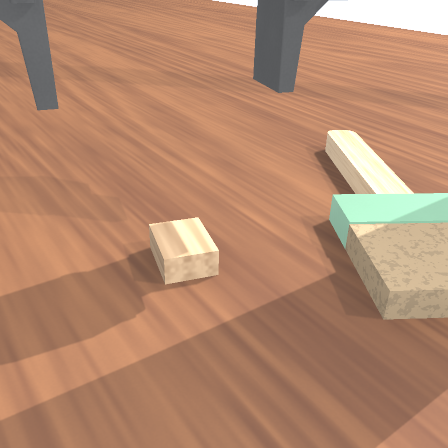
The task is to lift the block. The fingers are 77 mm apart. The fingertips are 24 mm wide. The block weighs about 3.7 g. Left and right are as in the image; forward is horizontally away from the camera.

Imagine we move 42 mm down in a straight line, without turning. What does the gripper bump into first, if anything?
Nothing
